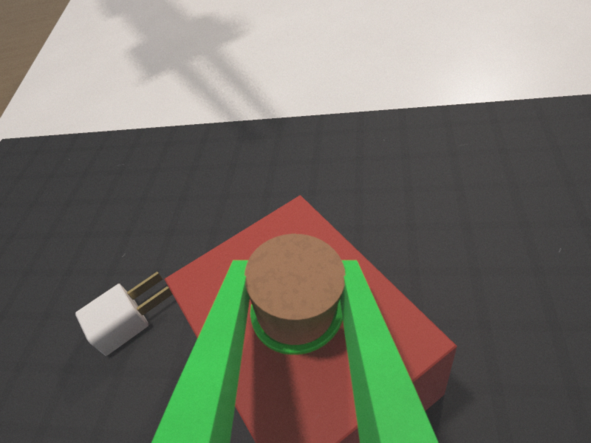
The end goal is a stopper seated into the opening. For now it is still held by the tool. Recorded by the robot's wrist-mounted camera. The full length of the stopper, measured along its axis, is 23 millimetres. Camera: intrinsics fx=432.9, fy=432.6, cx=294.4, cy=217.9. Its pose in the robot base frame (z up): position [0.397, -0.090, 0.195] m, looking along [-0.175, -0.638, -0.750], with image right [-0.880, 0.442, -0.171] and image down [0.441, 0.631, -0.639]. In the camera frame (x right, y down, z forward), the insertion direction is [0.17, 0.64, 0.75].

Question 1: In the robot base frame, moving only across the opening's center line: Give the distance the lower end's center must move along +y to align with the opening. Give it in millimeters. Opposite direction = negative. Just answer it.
-2.4
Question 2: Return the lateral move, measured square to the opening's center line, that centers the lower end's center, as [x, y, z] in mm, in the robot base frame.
[-1.0, -2.4, 0.0]
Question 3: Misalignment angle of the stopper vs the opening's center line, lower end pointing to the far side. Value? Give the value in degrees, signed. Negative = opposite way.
3
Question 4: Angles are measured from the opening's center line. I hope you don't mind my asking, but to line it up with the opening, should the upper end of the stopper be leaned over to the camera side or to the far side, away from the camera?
Far side
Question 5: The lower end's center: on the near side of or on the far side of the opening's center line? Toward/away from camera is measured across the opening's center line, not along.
near side
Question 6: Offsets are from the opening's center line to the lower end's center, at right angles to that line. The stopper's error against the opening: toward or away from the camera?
Toward
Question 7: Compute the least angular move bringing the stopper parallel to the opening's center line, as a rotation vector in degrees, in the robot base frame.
[5, 9, 0]
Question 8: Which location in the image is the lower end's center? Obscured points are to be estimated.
[294, 307]
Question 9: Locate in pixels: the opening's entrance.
[296, 306]
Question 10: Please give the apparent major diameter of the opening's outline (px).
83
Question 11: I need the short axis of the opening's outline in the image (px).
73
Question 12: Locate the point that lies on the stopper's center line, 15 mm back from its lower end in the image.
[294, 286]
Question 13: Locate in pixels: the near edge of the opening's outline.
[309, 343]
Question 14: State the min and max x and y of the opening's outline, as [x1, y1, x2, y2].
[256, 271, 337, 346]
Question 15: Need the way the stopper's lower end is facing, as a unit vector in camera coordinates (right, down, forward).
[0.00, 0.64, 0.77]
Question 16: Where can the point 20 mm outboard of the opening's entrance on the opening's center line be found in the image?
[286, 277]
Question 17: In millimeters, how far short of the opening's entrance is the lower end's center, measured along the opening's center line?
3.9 mm
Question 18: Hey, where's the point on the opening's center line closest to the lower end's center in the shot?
[294, 301]
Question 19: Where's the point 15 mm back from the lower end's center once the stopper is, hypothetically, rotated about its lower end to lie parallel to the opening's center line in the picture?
[287, 286]
